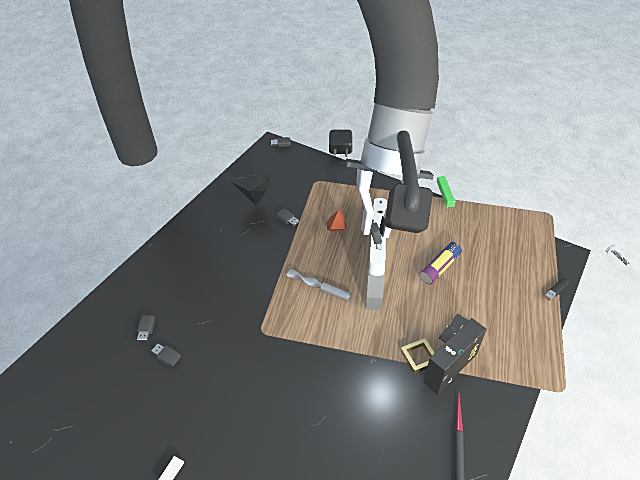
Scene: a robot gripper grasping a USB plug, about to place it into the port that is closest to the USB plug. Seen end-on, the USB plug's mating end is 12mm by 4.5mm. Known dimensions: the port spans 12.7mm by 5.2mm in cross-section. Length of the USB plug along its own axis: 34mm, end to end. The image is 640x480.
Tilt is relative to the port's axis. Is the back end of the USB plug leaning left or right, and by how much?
Left, 12°
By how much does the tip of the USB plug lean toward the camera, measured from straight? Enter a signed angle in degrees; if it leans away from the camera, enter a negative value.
-18°
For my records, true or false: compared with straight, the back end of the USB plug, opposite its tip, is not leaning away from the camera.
True
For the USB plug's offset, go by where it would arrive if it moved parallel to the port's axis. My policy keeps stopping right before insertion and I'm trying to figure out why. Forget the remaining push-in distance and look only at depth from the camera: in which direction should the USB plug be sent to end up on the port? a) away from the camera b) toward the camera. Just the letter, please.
a
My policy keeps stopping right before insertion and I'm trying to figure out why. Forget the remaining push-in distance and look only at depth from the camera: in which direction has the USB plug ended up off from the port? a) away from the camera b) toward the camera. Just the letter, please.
b
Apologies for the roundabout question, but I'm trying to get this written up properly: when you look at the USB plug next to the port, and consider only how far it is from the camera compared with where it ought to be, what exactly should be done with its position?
Move it farther from the camera
